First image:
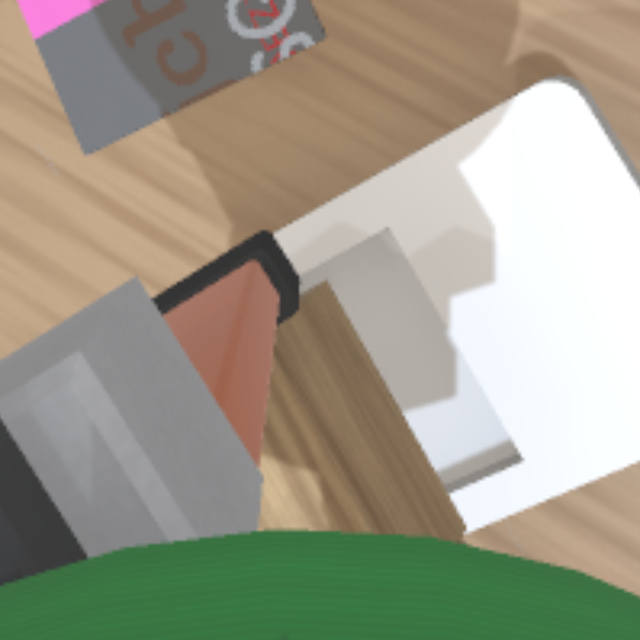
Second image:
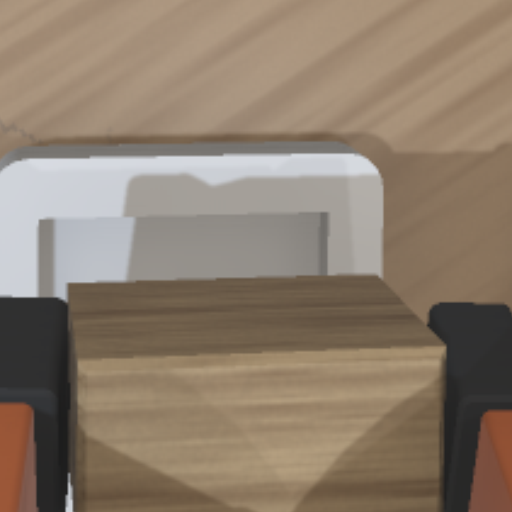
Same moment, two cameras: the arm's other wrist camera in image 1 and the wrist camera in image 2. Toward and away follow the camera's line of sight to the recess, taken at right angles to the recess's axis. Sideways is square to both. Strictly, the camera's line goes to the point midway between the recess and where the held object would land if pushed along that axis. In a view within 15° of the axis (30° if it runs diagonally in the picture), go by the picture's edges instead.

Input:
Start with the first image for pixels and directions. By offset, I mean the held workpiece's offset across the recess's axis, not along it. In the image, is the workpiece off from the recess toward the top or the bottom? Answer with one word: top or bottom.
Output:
top
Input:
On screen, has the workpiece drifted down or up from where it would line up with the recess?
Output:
Up
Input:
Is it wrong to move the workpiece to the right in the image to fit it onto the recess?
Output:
No
